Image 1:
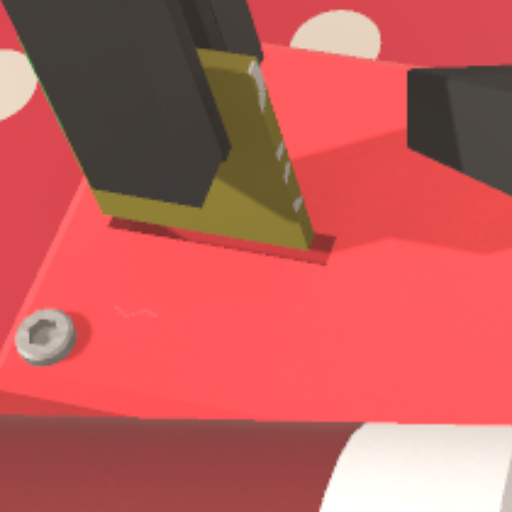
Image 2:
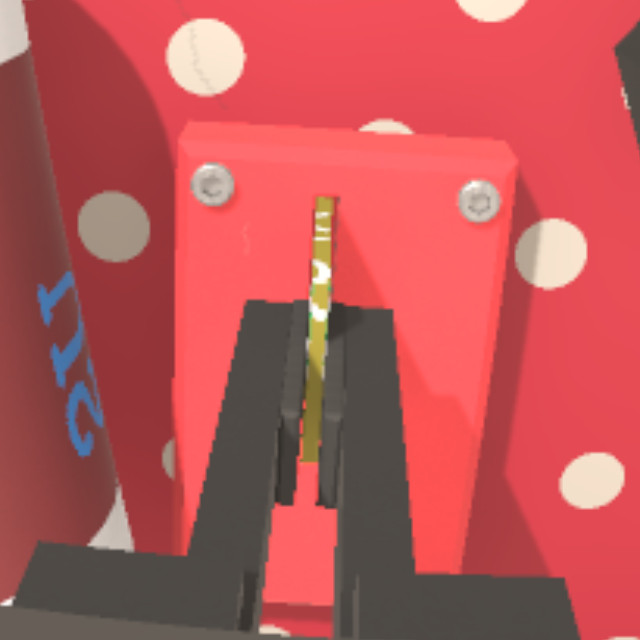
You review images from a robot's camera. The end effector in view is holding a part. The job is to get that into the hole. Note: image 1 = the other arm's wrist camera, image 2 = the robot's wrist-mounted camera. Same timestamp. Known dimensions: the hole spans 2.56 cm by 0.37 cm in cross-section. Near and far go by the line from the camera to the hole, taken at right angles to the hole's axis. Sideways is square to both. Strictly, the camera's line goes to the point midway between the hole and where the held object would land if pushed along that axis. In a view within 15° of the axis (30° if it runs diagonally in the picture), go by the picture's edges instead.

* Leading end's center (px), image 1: (208, 225)
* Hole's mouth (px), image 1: (220, 231)
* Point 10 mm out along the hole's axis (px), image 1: (200, 181)
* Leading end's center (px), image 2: (319, 276)
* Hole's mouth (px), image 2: (321, 279)
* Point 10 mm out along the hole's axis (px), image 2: (320, 306)
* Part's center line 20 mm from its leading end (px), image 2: (316, 334)
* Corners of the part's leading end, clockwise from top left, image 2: (316, 196), (331, 197), (321, 352), (307, 351)
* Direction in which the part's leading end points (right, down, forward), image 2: [0.05, -0.33, 0.94]
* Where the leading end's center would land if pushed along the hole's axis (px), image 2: (319, 272)
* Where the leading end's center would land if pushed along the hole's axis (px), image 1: (211, 233)

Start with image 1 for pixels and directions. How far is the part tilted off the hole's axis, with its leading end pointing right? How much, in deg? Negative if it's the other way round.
0.0

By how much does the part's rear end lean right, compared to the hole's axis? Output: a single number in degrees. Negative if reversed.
0.0

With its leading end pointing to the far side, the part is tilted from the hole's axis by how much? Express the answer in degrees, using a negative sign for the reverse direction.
0.0

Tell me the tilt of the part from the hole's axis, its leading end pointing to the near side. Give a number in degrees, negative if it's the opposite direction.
0.0
